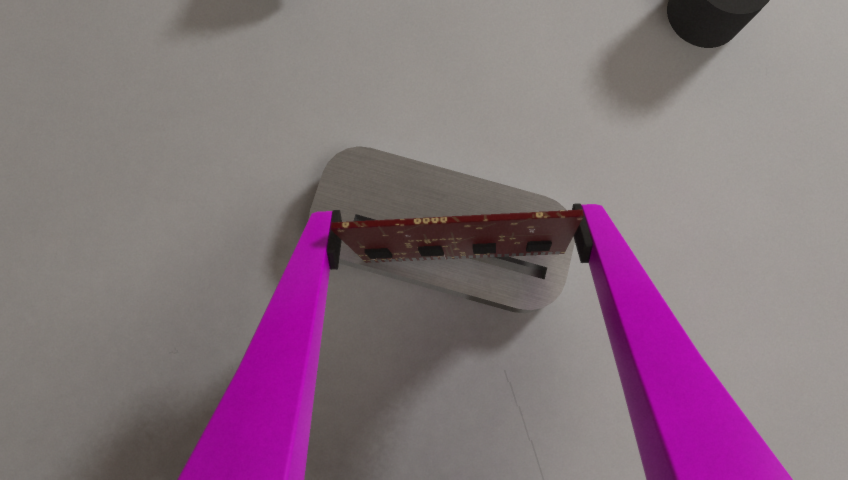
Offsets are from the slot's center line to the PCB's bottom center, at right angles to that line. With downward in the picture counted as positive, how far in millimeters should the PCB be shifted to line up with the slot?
-3.7 mm

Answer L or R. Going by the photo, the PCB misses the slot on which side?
R

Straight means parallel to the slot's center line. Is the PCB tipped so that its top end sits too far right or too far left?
left

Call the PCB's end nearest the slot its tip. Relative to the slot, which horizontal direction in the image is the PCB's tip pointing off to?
Right

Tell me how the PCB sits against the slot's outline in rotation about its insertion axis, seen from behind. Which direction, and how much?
Counterclockwise, 17 degrees

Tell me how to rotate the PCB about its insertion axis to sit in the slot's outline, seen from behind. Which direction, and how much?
Clockwise, 17 degrees

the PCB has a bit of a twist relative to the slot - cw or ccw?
ccw
